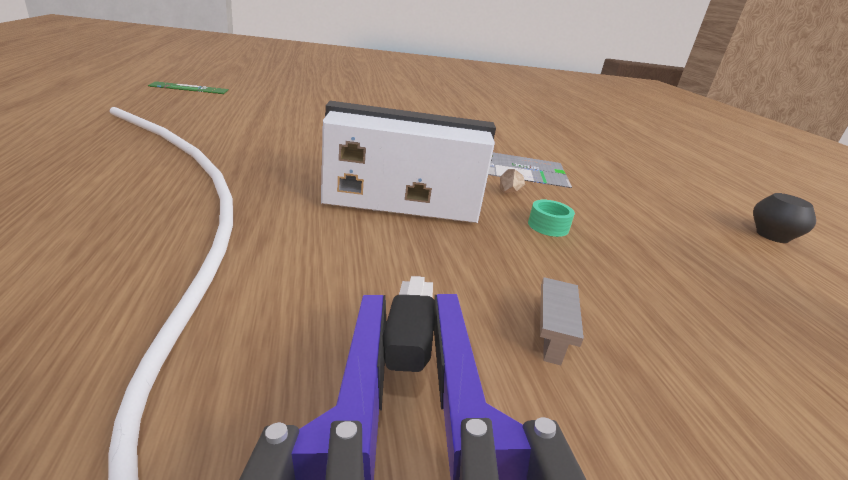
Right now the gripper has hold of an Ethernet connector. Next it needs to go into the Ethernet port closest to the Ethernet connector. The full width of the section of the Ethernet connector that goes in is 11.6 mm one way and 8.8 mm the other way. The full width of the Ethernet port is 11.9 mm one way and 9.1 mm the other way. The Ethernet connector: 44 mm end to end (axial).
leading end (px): [417, 289]

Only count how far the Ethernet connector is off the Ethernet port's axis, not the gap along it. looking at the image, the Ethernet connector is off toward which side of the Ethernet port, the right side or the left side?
the right side
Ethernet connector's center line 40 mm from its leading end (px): [406, 350]
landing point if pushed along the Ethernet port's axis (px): [421, 194]
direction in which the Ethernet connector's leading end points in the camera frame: [0.08, -0.36, 0.93]

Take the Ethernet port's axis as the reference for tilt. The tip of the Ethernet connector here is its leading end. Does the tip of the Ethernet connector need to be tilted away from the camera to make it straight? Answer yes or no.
no

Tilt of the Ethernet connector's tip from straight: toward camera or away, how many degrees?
Away, 7.7°
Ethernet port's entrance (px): [418, 194]

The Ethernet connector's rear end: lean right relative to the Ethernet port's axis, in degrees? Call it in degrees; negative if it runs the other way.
-3.8

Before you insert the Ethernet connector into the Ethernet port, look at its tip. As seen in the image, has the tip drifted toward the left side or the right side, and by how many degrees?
The right side, 3.8 degrees
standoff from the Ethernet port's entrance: 90.6 mm

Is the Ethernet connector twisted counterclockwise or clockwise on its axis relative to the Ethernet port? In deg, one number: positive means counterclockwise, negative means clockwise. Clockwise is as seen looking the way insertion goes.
7.1
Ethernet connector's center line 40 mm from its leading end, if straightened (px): [414, 364]
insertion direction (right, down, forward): [0.02, -0.49, 0.87]
